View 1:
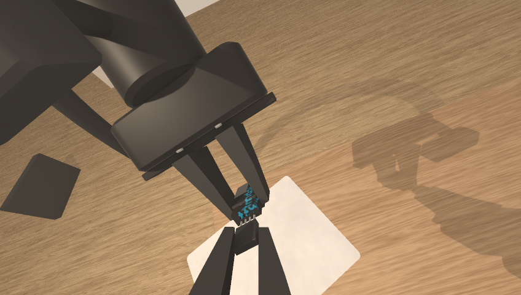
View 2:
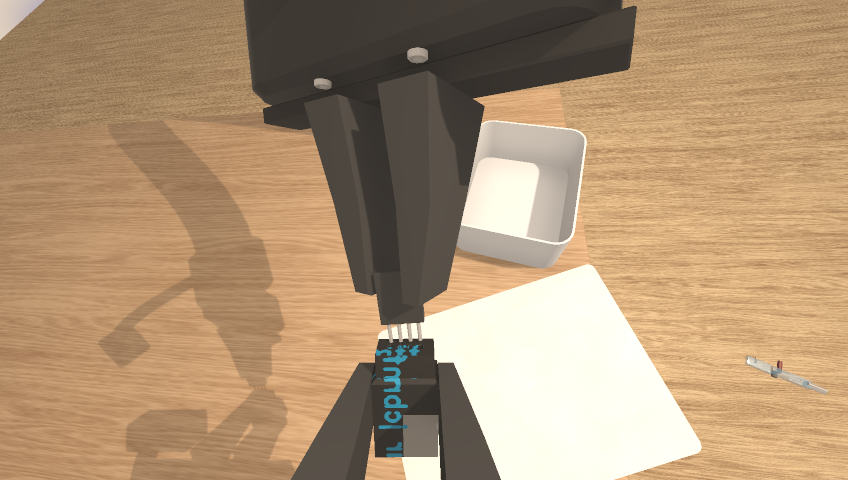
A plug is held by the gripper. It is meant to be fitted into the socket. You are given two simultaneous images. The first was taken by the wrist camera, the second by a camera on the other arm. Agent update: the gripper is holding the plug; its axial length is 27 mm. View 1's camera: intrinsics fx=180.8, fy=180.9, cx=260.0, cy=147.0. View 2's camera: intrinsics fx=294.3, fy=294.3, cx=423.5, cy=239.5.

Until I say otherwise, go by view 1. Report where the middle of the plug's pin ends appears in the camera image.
x=247, y=218
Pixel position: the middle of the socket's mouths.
x=246, y=215
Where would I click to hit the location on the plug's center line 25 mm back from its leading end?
x=246, y=244
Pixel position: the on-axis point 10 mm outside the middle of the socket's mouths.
x=244, y=224
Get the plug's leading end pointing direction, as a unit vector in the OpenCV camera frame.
[-0.03, -0.20, 0.98]
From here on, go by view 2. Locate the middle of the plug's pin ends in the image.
x=405, y=340
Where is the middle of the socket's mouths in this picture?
x=405, y=346
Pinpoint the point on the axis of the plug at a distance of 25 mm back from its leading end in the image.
x=397, y=276
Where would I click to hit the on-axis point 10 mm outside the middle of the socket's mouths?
x=405, y=321
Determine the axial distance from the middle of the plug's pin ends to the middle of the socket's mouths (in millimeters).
0.7 mm
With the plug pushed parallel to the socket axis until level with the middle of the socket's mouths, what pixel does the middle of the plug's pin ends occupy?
x=405, y=342
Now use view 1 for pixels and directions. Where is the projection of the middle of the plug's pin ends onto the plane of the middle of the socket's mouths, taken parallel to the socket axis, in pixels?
x=247, y=217
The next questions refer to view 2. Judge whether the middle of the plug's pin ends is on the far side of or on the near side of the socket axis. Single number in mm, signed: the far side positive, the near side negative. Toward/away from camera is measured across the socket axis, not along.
2.4
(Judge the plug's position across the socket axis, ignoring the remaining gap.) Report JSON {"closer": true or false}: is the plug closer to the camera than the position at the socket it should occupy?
{"closer": false}
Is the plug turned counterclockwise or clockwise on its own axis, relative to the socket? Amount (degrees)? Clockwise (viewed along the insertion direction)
Clockwise, 3°
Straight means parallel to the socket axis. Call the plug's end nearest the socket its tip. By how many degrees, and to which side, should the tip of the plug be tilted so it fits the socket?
5° to the left
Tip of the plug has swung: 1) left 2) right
2
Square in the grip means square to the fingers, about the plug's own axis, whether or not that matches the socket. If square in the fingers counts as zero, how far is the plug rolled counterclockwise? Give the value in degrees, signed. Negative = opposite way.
30
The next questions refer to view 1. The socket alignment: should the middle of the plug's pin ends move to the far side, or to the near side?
Near side
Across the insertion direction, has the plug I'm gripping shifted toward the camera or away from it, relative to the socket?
It has shifted away from the camera.
